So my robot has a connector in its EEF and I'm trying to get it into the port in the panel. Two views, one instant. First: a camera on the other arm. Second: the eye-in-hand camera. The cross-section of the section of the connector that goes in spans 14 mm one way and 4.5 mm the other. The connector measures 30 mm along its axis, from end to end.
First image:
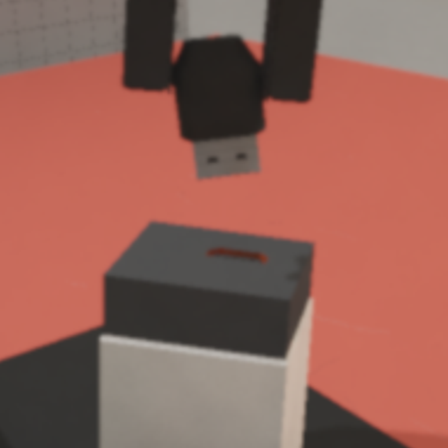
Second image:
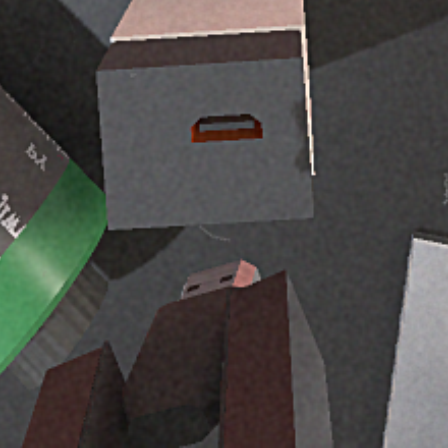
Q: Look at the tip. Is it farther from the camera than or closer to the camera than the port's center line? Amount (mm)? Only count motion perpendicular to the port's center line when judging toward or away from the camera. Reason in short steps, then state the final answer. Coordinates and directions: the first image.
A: The first image: tip at [228, 173], port at [238, 254]
The second image: tip at [220, 278], port at [226, 128]
Let g be the gap along the axis, d the offset away from the first image's camera, and s the offset to the right in the first image
s ≈ -3.0 mm
In the first image it looks 17.6 mm out along the axis: 0.91 g + 0.42 d = 17.6
In the second image it looks 23.1 mm out along the axis: 0.45 g - 0.8 d - 0.4 s = 23.1
Solving: g = 25.4 mm, d = -13.1 mm
So: 13.1 mm closer
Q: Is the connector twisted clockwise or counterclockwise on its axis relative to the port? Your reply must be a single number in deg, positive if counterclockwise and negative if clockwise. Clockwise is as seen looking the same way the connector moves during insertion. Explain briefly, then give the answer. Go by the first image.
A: Across its tip, its midline runs from [196, 177] to [260, 169]
Matched to the port, that would run from [197, 174] to [260, 172]
So it's rolled about 18° counterclockwise
So: +18
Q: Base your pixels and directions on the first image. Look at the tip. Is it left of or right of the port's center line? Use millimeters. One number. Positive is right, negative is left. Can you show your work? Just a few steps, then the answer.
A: Tip at [228, 173], port at [238, 254]
Gap along the axis ≈ 25.5 mm
Pushed straight in, it lands at [223, 278]
Its miss has a component of 13.0 px left
Scale that way ≈ 4.33 px/mm
Offset = 13.0 / 4.33 = 3.0 mm
So: -3.0
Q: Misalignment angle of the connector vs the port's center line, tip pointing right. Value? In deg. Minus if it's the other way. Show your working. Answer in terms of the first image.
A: Tip at [228, 173]
20 mm back along its center line: [217, 84]
If it were straight, that would be at [232, 85]
The difference has a component of 15.1 px left
At about 4.8 px/mm, that's 15.1 / 4.8 = 3.1 mm
Its tail end leans asin(3.1 / 20) = 9° that way, so its tip points right
So: +9
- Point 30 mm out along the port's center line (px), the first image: [244, 136]
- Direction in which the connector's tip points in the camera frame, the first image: [0.06, 0.94, 0.34]
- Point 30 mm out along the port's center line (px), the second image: [212, 218]
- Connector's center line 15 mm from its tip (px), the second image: [197, 345]
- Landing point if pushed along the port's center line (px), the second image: [231, 192]
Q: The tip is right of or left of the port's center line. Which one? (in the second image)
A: Right
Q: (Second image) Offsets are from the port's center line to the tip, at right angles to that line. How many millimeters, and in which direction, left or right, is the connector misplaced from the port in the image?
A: 2.8 mm, right
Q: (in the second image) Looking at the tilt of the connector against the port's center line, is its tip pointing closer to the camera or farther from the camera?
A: Closer
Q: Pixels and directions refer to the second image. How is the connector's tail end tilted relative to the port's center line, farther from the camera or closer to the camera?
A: Farther
